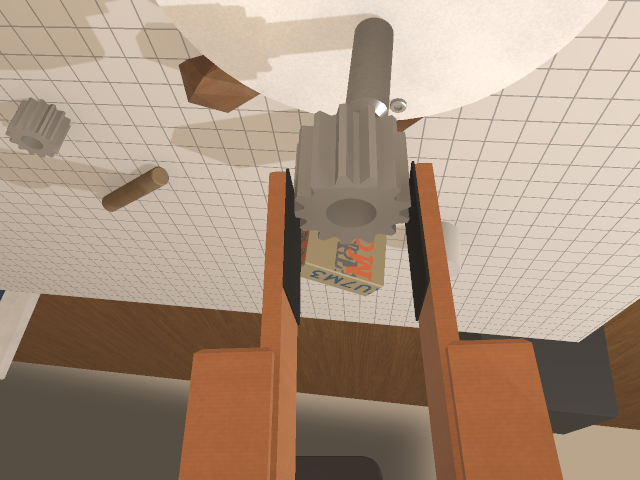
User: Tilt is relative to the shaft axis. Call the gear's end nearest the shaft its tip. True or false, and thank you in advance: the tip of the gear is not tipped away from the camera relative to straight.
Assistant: False

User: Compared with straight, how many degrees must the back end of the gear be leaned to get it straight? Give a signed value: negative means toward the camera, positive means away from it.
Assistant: +3.4°

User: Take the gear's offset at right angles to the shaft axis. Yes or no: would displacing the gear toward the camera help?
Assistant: Yes

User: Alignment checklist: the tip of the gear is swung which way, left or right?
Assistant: left

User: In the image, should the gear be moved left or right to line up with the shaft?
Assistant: Right

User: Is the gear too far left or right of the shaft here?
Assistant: left
